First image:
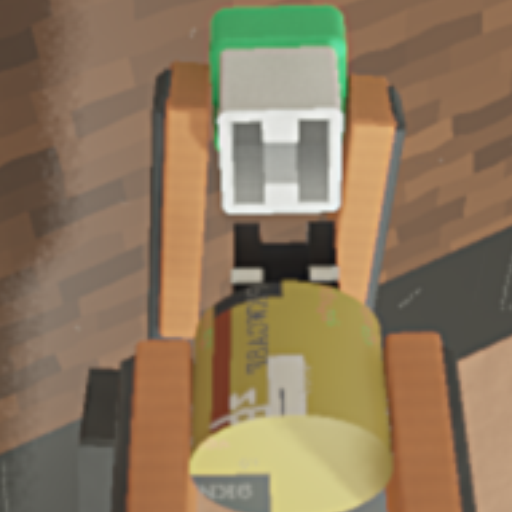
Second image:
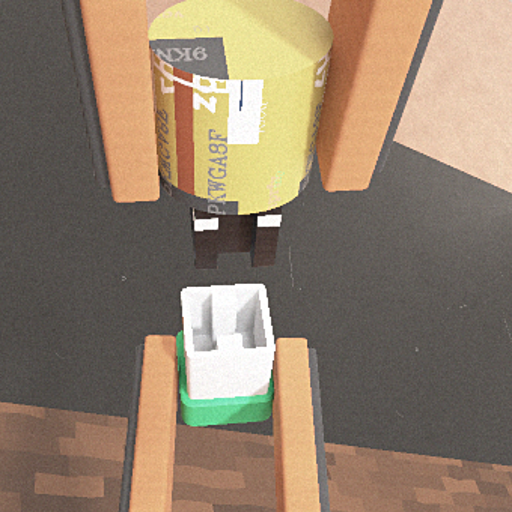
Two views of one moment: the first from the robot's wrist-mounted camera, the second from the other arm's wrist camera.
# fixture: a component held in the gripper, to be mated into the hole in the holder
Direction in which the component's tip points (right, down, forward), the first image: [-0.01, -0.77, 0.64]
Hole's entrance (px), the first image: x=280, y=163
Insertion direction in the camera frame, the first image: [-0.01, -0.77, 0.64]
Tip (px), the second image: x=230, y=240
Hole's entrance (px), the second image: x=227, y=319
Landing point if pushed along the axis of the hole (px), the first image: x=280, y=159
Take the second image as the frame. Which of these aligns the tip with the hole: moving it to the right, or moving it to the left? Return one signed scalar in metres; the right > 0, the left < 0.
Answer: 0.0001
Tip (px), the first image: x=284, y=259
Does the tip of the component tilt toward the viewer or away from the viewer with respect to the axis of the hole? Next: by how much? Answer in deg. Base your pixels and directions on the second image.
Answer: 0°
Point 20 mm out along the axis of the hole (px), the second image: x=231, y=245
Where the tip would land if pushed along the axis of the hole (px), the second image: x=226, y=317
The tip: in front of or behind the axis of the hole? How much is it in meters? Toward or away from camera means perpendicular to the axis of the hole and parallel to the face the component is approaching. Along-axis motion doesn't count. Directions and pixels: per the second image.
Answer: 0.0005 m behind
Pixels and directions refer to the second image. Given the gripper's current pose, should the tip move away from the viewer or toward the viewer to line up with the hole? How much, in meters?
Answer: 0.0005 m toward
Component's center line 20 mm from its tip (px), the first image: x=288, y=374
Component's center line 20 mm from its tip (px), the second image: x=236, y=136
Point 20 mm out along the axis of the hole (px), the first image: x=284, y=259
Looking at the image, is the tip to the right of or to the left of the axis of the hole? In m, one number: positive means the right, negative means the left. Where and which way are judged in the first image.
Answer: 0.0000
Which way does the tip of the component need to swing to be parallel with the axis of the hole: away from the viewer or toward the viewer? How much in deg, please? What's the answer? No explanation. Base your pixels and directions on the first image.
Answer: 0°
